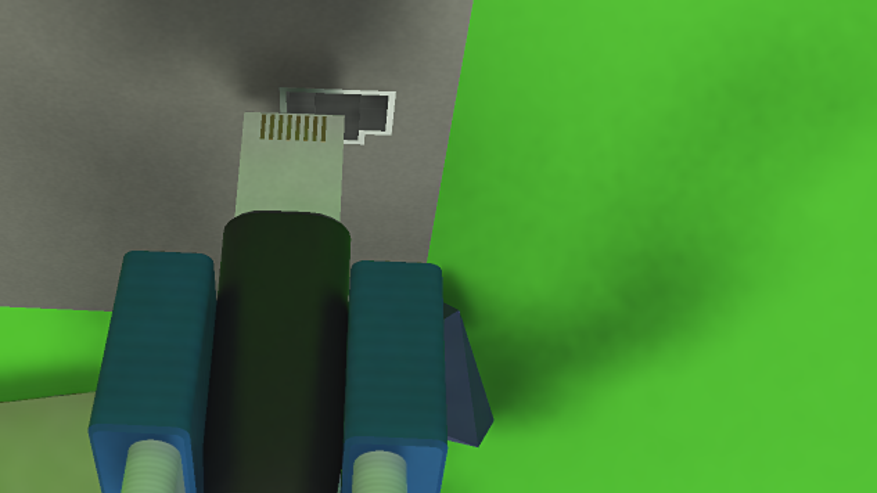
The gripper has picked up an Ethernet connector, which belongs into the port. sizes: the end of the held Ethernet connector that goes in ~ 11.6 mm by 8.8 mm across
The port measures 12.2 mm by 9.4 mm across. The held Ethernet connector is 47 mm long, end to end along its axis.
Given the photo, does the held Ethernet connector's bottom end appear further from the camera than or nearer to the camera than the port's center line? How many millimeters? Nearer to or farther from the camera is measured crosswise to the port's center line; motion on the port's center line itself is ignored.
2 mm nearer
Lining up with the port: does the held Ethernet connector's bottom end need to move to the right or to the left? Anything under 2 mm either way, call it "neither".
right
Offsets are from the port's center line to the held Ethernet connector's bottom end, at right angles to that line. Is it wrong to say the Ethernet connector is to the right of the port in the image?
Yes
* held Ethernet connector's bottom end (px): (294, 128)
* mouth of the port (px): (336, 111)
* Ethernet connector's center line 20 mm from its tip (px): (284, 277)
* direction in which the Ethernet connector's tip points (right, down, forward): [0.05, -0.89, 0.46]
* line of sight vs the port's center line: 53°
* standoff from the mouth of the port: 5 mm
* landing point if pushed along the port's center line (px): (296, 97)
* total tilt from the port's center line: 0°
